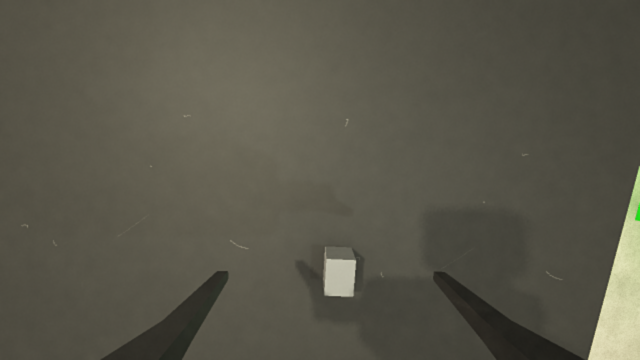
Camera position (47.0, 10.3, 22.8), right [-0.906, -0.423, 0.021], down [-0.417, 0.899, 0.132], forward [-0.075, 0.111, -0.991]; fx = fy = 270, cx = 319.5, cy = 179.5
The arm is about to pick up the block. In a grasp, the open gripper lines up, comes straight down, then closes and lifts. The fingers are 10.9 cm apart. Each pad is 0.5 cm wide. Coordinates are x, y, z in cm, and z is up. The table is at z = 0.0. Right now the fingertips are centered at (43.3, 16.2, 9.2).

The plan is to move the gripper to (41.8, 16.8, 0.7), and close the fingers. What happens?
The fingers miss it, and close on air.

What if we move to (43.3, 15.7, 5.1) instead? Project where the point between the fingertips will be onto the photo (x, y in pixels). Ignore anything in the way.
(330, 239)

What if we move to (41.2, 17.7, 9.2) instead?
(353, 313)
